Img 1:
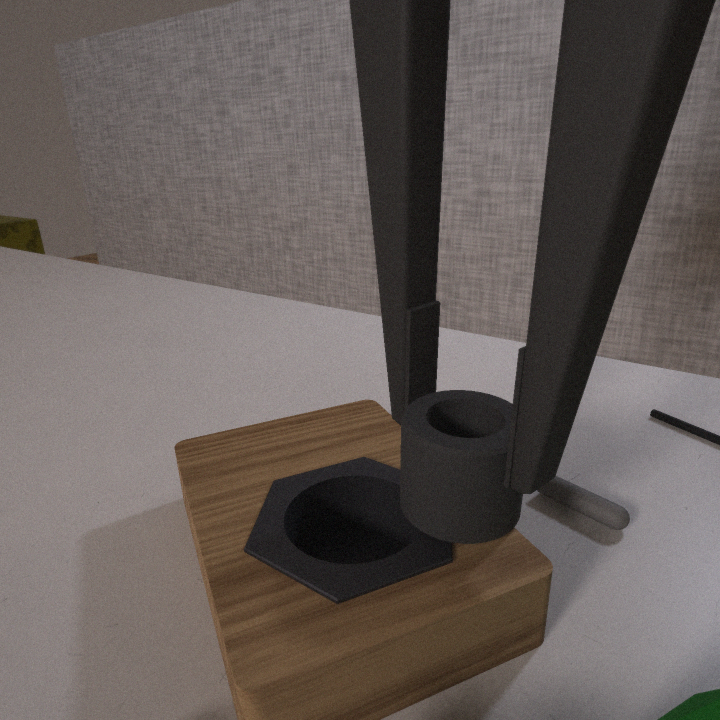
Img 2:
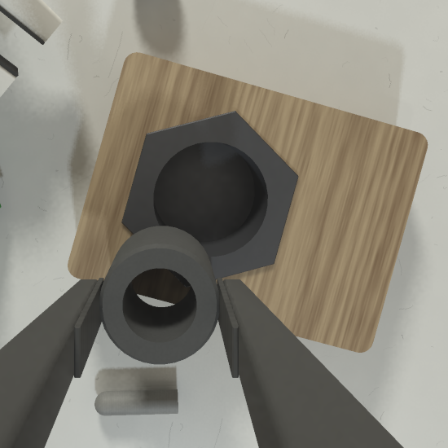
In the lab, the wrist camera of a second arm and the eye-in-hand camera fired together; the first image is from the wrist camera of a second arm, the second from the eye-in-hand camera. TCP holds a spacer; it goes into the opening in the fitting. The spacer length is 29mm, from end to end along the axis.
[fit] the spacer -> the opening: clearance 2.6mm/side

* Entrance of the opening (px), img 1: [353, 514]
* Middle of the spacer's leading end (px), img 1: [459, 501]
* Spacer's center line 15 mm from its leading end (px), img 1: [462, 460]
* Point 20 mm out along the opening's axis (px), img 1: [350, 456]
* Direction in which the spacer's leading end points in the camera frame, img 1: [0.01, 0.91, 0.41]
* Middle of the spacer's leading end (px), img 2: [161, 276]
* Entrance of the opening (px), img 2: [210, 199]
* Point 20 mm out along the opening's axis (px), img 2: [218, 208]
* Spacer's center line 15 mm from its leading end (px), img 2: [160, 289]
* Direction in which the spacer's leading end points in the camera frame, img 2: [0.00, 0.00, 1.00]
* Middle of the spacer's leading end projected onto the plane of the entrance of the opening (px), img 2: [161, 275]
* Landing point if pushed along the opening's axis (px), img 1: [459, 504]

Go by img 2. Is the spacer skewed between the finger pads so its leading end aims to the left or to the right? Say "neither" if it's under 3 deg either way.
neither

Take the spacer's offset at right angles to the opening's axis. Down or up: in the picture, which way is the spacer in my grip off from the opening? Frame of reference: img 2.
down

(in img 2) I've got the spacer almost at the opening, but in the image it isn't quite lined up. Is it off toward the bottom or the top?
bottom

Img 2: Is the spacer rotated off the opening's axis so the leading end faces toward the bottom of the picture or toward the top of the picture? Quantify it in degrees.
Down, 0.6 deg

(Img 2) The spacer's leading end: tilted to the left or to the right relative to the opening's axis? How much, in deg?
Right, 2.3 deg

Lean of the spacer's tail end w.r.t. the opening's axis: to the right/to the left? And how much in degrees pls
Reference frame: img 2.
Left, 2.3 deg

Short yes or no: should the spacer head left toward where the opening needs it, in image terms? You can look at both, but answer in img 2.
No

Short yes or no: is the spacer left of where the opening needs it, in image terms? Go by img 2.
Yes

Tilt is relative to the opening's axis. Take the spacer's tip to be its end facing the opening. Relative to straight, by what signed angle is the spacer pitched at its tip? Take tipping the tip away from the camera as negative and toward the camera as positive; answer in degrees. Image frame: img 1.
-2.1°

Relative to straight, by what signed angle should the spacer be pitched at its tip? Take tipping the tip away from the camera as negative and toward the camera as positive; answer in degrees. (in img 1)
+2.1°
